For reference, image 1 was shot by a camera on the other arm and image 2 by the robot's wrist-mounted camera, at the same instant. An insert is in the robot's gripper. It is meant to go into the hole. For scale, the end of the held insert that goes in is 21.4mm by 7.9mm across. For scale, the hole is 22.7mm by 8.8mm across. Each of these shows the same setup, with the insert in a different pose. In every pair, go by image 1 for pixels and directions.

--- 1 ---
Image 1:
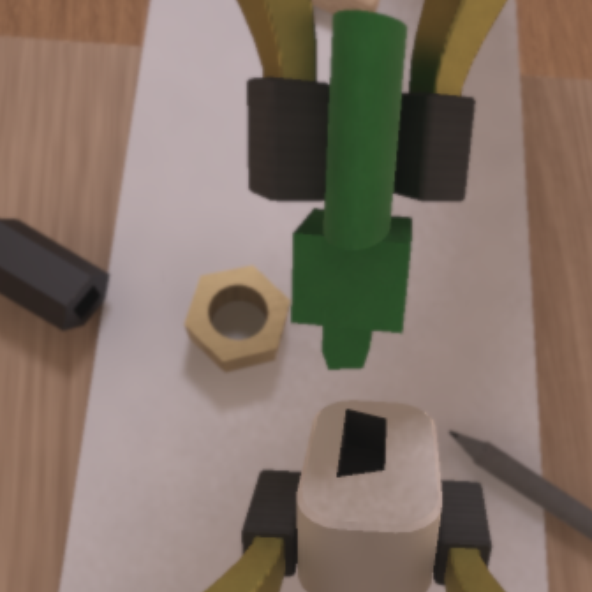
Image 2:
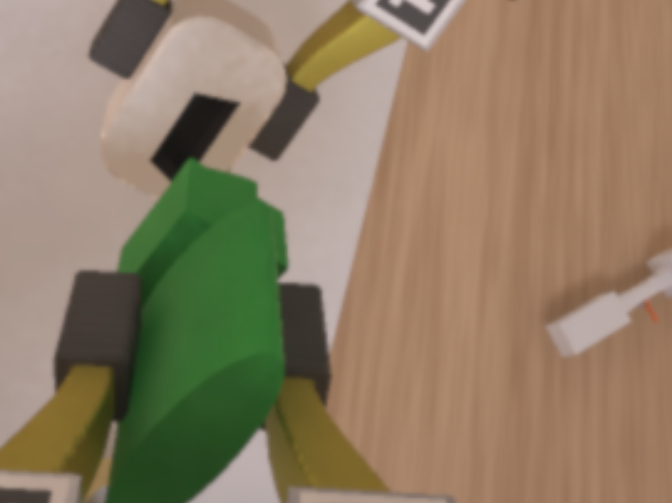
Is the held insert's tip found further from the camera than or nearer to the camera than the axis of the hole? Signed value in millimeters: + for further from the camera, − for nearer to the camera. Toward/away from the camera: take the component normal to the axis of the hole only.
2.0

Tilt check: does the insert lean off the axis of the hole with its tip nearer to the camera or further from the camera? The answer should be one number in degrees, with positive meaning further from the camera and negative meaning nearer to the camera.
-4

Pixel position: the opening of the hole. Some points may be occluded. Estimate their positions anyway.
(363, 441)

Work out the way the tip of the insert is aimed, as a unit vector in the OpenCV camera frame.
[-0.09, 0.92, 0.39]

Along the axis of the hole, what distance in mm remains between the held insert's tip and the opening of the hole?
18.5 mm

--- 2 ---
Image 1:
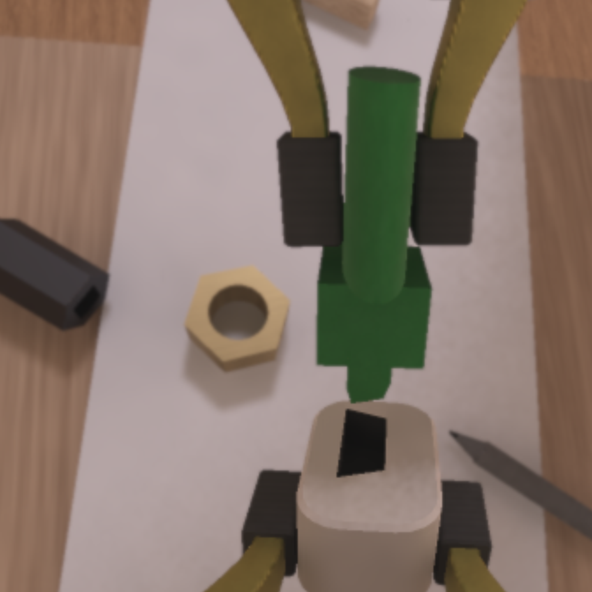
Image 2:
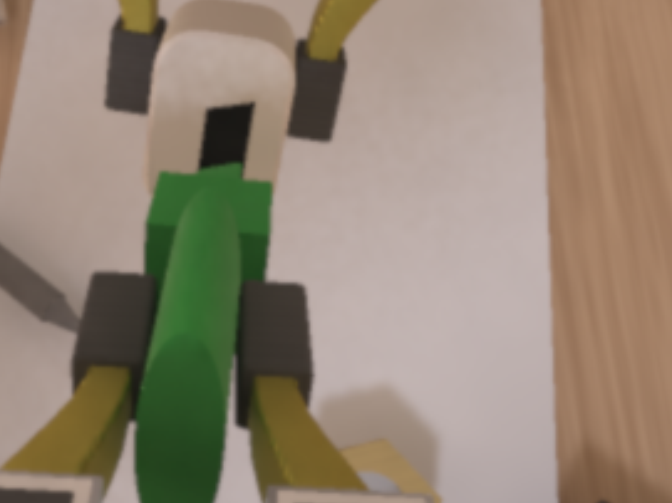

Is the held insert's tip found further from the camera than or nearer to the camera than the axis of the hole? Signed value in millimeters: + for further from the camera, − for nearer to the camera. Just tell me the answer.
3.4

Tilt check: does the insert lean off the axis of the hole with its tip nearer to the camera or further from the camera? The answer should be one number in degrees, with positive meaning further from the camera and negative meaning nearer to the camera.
0

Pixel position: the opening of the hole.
(363, 441)

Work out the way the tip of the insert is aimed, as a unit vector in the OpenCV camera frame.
[-0.07, 0.88, 0.46]

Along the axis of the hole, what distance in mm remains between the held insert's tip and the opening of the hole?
11.8 mm

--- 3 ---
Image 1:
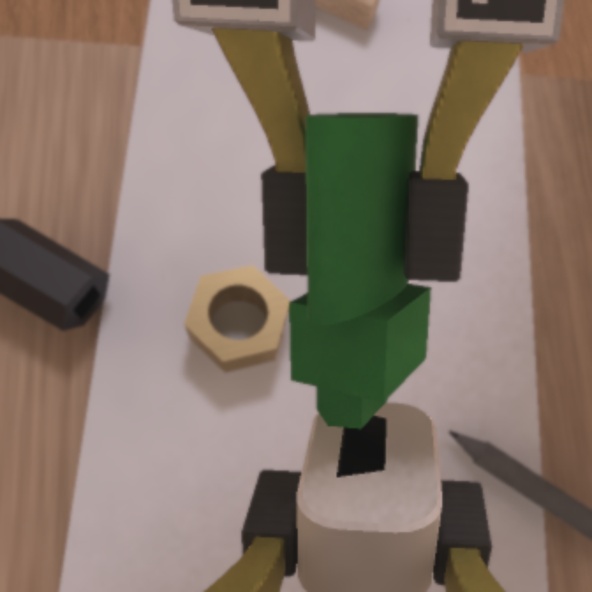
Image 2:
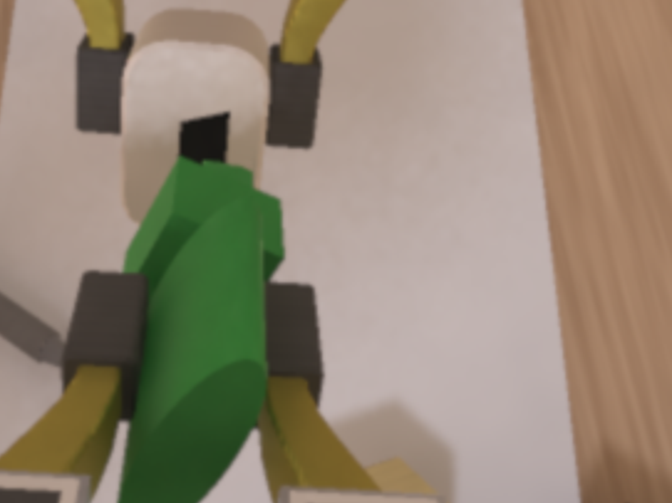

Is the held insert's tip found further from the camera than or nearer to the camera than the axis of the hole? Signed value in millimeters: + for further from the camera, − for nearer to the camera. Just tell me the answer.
2.5

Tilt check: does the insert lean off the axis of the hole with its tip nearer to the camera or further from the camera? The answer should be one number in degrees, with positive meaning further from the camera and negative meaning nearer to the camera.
-5

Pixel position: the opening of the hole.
(363, 441)

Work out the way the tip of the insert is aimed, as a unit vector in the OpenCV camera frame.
[-0.05, 0.92, 0.39]

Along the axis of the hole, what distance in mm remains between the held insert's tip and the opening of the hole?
5.5 mm
